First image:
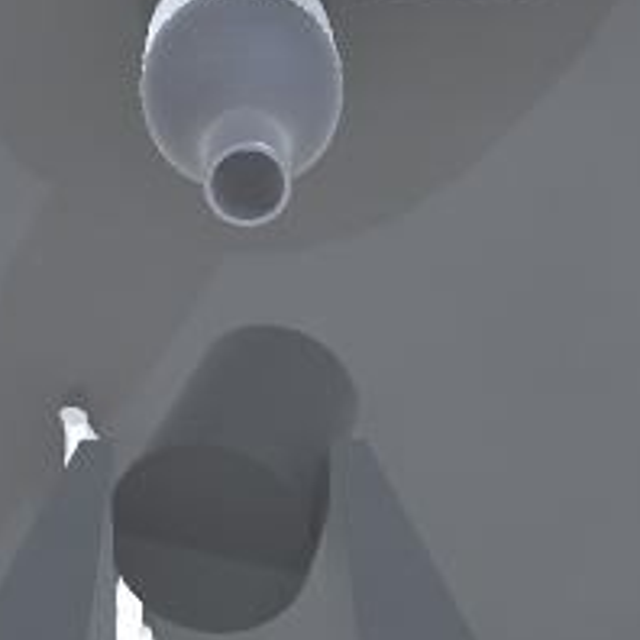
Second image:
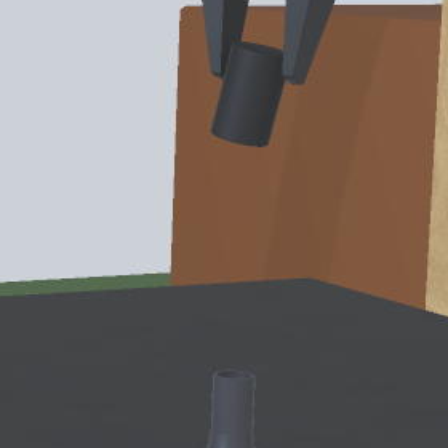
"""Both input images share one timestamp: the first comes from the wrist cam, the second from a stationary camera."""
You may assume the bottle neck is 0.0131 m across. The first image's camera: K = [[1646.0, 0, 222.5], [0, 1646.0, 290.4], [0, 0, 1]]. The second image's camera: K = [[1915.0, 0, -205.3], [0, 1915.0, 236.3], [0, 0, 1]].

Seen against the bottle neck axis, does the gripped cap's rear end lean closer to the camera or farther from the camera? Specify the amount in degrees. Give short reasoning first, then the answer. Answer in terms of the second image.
If it were straight, the gripped cap would be seen about 85° from end-on
It's seen about 79° from end-on
Its rear end leans 85 - 79 = 6° closer to the camera, so its leading end points farther from the camera
Answer: 6° closer
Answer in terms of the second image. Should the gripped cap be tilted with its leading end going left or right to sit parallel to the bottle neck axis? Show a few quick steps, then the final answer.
Leading end at [239, 138]
20 mm back along its center line: [255, 76]
If it were straight, that would be at [241, 73]
The difference has a component of 13.4 px right
At about 3.34 px/mm, that's 13.4 / 3.34 = 4.0 mm
Its rear end leans asin(4.0 / 20) = 12° that way, so its leading end points left
Answer: Right
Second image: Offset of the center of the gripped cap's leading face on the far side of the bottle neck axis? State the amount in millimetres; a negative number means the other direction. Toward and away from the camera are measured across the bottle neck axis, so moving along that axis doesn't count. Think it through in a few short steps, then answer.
The second image: leading end at [239, 138], bottle neck at [234, 374]
The first image: leading end at [270, 407], bottle neck at [247, 185]
Let g be the gap along the axis, d the offset away from the second image's camera, and s the offset to the right in the second image
s ≈ -1.4 mm
In the second image it looks 73.2 mm out along the axis: 0.98 g + 0.21 d = 73.2
In the first image it looks 22.6 mm out along the axis: 0.32 g + 0.92 d + 0.22 s = 22.6
Solving: g = 74.9 mm, d = -1.2 mm
Answer: -1.2
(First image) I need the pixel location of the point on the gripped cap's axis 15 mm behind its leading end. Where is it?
[240, 471]
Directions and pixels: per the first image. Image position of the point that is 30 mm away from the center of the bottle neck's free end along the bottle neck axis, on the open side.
[252, 261]
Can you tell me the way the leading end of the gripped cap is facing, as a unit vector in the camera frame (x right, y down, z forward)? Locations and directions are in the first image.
[0.22, -0.33, 0.92]
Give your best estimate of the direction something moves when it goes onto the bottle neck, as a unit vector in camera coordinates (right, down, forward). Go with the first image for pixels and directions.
[-0.01, -0.38, 0.92]
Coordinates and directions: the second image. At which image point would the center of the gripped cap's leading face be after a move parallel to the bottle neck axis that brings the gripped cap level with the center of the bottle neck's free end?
[229, 375]
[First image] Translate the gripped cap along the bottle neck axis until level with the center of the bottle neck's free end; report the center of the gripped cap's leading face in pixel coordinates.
[253, 173]
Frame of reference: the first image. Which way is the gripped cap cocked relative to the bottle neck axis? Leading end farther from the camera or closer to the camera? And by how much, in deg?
3° farther
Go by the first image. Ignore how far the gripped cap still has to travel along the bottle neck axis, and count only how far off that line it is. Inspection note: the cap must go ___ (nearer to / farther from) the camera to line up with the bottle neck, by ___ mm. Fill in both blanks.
Farther from, 1.7 mm
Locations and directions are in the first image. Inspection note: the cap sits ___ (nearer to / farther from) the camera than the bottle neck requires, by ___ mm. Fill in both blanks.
Nearer to, 1.7 mm
